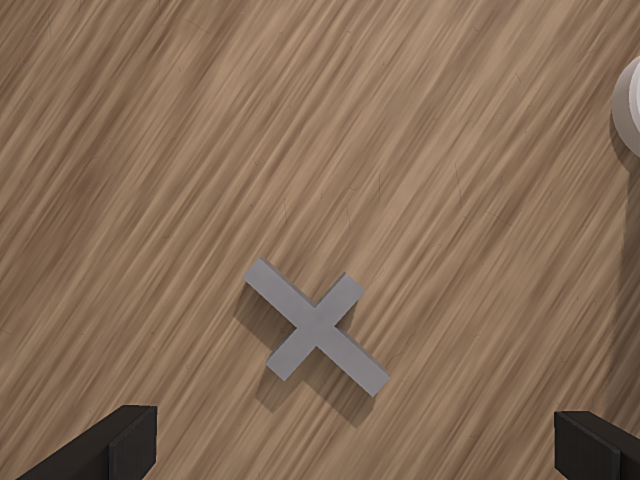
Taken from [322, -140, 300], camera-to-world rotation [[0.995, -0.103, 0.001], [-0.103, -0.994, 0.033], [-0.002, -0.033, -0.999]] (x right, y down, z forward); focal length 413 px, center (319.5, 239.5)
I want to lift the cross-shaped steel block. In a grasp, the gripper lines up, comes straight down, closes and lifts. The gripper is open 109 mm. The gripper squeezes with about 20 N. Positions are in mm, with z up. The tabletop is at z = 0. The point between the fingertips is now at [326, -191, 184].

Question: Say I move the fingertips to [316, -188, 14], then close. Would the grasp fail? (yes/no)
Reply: no
